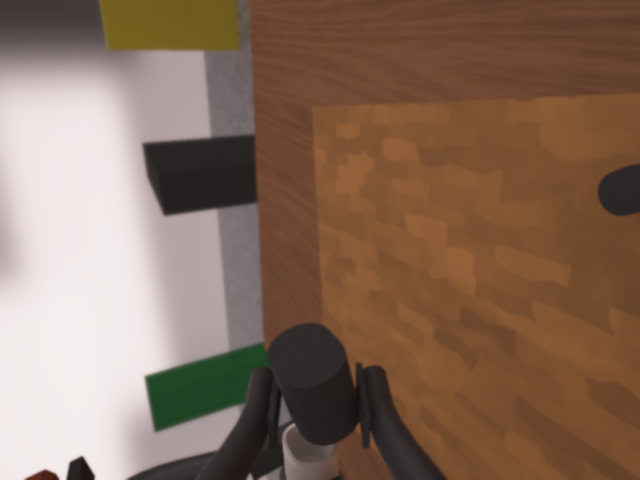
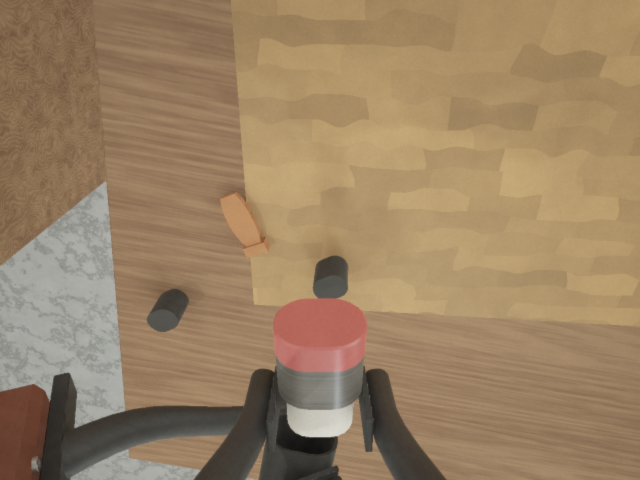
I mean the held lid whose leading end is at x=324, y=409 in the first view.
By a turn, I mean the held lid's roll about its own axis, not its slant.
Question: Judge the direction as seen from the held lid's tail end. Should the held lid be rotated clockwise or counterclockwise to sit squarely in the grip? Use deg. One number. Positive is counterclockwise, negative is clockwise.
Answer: -29

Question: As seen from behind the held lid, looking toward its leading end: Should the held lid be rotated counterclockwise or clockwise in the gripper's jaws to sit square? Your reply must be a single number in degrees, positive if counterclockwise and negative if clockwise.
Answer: -29

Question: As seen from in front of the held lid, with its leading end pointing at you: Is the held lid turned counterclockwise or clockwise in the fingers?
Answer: clockwise

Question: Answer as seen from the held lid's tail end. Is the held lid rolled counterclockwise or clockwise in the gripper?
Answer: counterclockwise
